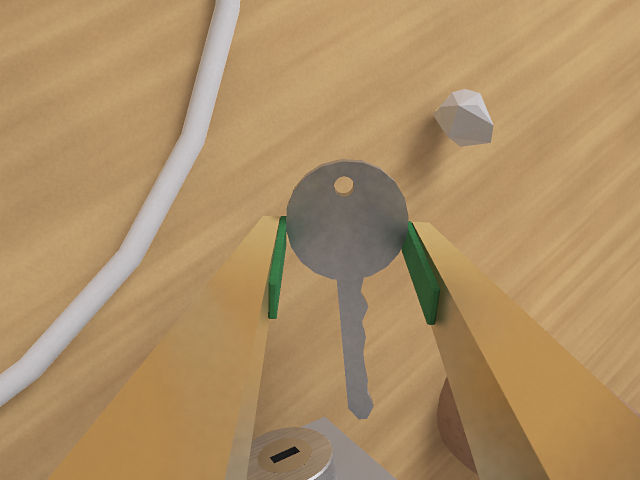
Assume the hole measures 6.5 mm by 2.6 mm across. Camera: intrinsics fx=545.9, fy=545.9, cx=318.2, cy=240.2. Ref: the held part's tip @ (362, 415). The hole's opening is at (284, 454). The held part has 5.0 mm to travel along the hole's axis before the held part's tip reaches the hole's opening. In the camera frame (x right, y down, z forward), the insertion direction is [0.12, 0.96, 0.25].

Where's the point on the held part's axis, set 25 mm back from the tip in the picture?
(354, 315)
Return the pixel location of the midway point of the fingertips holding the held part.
(344, 233)
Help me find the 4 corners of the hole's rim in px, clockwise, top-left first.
(269, 457), (294, 446), (300, 451), (274, 463)
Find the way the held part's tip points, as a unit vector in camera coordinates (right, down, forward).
[0.09, 0.95, 0.28]
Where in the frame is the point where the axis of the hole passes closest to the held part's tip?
(281, 435)
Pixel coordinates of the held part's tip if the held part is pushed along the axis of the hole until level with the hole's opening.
(364, 435)
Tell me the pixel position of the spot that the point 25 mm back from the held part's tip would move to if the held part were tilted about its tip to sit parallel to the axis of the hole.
(351, 314)
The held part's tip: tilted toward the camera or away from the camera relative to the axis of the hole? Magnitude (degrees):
2° away
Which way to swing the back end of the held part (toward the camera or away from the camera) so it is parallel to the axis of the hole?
away
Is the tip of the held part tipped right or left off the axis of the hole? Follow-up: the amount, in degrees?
1° left
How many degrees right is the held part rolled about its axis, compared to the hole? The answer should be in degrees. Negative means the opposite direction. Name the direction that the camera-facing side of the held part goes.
-30
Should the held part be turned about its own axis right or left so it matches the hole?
right
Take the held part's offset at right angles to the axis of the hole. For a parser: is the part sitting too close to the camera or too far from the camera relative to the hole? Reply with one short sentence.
It is too far from the camera.
